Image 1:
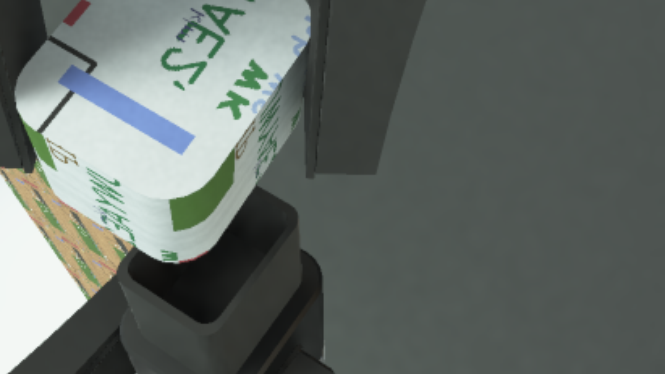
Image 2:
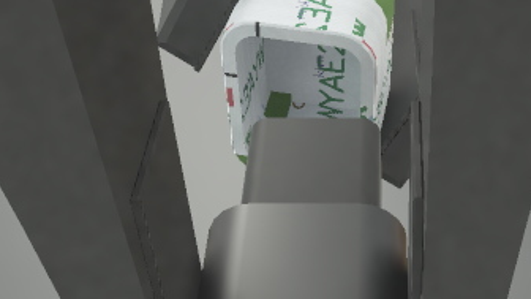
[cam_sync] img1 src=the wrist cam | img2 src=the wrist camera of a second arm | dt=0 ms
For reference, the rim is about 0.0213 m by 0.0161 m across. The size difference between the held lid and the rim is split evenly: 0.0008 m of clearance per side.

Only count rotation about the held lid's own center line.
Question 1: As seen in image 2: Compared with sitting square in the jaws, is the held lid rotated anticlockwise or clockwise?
anticlockwise

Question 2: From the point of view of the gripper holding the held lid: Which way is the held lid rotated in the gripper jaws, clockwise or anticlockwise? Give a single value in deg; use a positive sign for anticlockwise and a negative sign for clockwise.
-31
